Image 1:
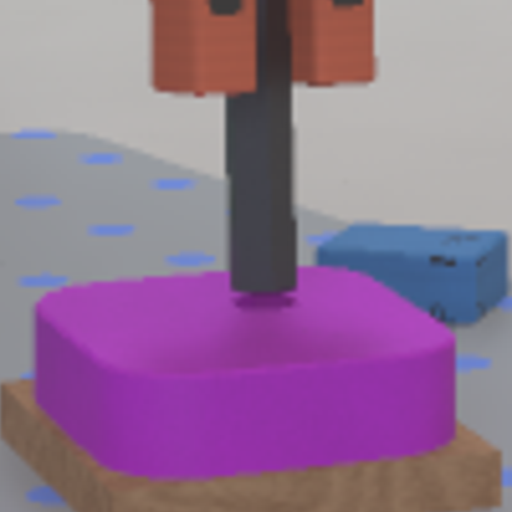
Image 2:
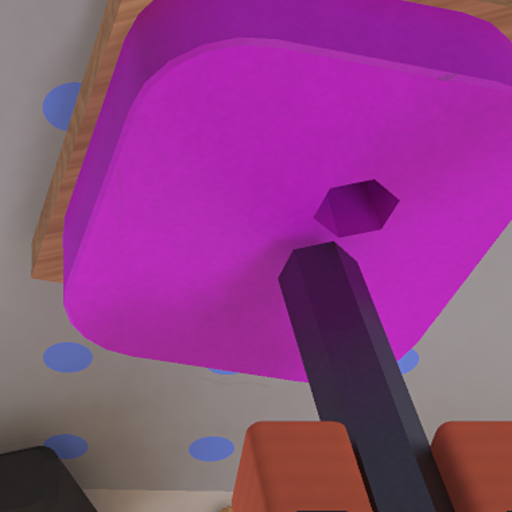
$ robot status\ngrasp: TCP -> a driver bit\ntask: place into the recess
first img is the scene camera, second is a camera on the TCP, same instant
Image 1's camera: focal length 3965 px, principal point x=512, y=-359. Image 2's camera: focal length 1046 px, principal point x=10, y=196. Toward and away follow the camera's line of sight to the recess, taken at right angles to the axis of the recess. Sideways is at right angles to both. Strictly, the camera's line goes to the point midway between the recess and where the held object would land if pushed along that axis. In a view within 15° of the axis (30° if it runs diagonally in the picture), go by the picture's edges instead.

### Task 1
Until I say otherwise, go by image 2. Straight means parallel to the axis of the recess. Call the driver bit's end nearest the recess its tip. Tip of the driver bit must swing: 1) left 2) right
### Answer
2
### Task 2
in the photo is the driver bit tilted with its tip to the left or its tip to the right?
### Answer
left
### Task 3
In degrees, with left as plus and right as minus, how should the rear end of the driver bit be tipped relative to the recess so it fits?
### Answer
+4°
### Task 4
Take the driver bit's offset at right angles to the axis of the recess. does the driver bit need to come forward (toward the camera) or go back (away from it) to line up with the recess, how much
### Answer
forward, 4.5 mm
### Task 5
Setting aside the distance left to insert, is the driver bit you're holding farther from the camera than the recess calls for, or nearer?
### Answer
Farther
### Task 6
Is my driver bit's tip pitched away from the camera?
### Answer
Yes.
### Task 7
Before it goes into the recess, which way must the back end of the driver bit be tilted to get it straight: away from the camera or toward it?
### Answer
The back end must be tilted 5° away from the camera.
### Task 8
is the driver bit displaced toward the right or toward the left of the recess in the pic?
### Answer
toward the left
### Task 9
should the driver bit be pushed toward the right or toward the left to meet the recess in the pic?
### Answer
toward the right
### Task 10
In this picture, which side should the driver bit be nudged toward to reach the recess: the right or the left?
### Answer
It should be nudged toward the right.
